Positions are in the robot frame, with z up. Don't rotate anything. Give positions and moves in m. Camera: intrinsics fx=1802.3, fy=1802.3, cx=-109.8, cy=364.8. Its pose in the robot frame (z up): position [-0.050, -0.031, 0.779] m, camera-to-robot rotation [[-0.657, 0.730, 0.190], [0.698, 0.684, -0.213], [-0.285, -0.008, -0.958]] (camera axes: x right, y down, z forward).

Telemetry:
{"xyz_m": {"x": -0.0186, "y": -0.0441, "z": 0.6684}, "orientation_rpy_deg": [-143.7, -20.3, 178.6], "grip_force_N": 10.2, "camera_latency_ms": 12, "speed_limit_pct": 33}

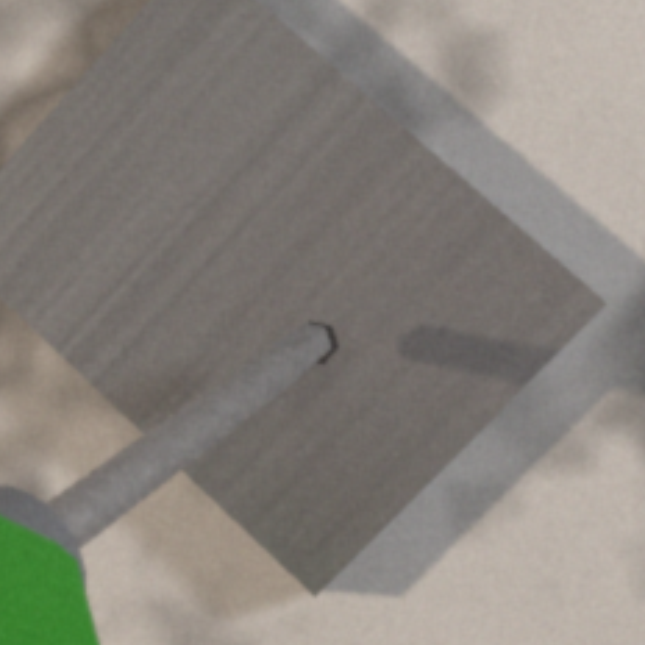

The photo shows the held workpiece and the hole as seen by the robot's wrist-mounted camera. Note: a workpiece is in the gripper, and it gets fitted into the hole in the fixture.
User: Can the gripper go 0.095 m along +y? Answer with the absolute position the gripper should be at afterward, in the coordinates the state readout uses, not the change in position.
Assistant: {"x": -0.0186, "y": 0.0509, "z": 0.6684}
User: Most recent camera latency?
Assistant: 12 ms
